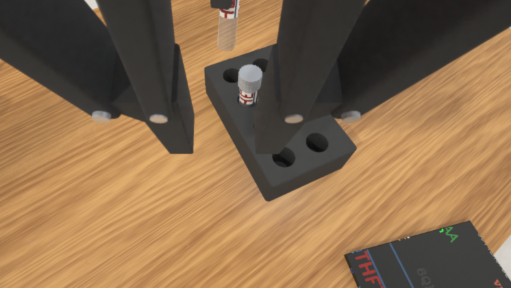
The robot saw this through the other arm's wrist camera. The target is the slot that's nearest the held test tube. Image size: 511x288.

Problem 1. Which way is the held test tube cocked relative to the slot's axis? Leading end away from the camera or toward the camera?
toward

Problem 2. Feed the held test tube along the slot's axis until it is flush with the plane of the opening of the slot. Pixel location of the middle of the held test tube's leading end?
(225, 72)

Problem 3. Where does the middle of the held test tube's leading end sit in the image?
(226, 46)

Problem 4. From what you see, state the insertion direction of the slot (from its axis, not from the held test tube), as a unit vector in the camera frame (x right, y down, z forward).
[0.00, 0.52, 0.85]

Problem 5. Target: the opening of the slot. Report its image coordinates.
(232, 75)

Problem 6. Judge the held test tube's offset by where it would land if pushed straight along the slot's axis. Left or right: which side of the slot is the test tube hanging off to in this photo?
left

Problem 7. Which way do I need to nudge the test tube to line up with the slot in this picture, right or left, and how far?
Right, 4.9 mm

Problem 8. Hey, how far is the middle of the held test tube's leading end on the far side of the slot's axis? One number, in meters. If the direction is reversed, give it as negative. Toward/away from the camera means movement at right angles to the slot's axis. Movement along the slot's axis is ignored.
0.0028

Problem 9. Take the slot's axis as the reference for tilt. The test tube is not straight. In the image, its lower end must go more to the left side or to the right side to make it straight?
right

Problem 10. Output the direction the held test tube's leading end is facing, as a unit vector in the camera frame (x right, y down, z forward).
[-0.06, 0.65, 0.76]
